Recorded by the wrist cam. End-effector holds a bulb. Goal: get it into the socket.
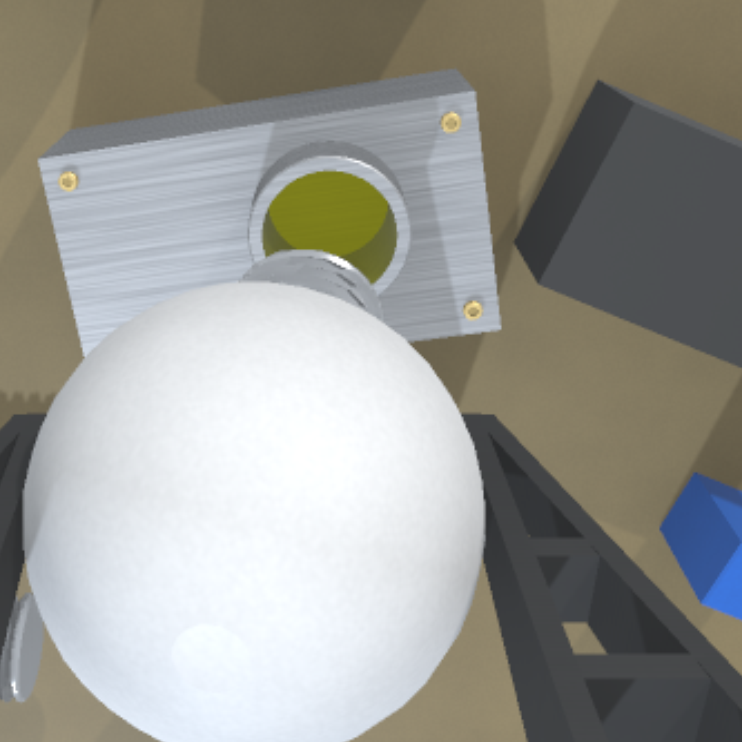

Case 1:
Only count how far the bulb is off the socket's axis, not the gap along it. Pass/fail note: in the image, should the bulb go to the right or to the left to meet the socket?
To the right

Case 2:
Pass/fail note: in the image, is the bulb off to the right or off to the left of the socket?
Off to the left

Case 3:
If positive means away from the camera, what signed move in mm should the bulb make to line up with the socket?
-2.6 mm

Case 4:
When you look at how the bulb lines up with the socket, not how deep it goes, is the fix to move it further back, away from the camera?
No

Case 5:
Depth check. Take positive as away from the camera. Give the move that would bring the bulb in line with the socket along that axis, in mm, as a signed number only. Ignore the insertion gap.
-2.6

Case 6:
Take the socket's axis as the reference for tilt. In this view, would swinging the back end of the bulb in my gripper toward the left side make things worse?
Yes

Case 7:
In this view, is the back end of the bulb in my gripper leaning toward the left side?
Yes
